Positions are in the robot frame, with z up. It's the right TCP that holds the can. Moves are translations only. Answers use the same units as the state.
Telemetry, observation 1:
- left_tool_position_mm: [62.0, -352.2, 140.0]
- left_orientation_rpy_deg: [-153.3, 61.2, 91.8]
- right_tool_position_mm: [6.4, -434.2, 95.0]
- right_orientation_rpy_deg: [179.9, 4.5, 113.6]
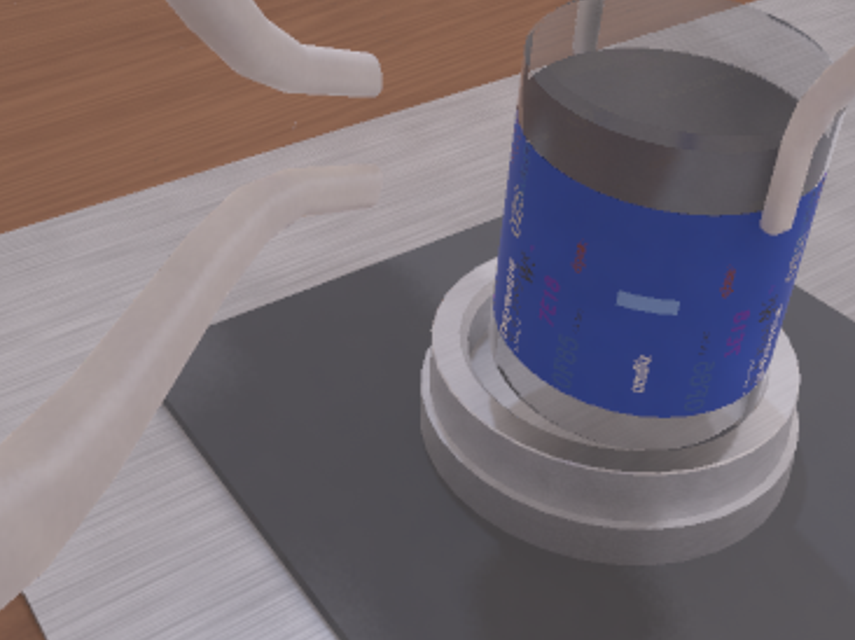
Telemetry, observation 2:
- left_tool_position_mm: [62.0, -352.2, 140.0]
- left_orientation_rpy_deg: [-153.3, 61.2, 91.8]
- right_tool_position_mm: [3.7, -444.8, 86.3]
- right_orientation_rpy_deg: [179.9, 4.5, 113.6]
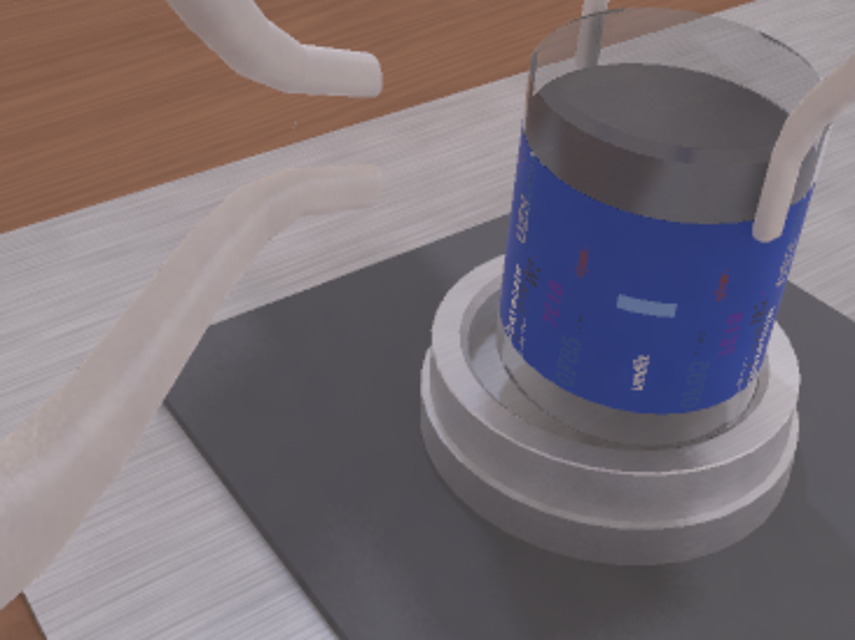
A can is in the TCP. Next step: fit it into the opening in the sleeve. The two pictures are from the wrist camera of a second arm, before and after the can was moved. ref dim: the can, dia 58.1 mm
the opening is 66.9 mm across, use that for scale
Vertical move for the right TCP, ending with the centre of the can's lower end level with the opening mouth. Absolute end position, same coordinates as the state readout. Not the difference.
[3.7, -444.8, 83.9]

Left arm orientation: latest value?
[-153.3, 61.2, 91.8]
